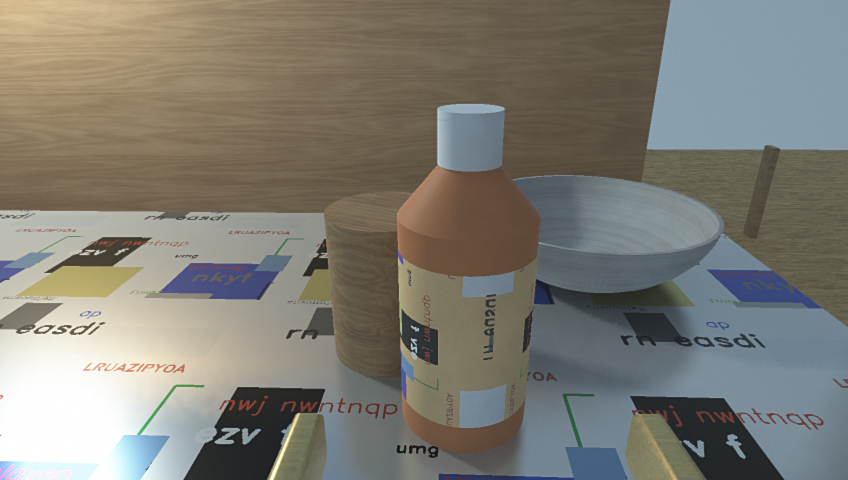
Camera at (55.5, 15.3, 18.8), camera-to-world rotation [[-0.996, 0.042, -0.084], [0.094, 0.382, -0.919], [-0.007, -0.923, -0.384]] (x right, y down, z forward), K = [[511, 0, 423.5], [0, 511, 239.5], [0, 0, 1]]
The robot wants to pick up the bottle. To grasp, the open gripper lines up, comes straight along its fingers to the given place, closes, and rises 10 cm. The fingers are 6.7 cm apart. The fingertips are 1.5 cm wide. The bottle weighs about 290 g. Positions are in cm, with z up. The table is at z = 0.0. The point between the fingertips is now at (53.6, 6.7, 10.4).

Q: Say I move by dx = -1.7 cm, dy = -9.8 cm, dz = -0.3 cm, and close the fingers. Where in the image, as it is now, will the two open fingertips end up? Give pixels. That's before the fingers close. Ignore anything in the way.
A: (389, 258) and (555, 258)

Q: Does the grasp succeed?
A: No.

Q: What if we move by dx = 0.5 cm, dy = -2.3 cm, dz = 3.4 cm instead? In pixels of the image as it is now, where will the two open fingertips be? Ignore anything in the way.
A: (300, 252) and (583, 252)

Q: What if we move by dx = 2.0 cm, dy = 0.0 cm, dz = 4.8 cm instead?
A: (193, 238) and (560, 237)

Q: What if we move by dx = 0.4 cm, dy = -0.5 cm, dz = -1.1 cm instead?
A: (315, 456) and (596, 457)

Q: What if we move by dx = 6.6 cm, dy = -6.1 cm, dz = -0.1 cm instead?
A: (134, 314) and (341, 314)

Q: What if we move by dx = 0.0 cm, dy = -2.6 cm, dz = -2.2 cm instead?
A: (339, 428) and (574, 428)
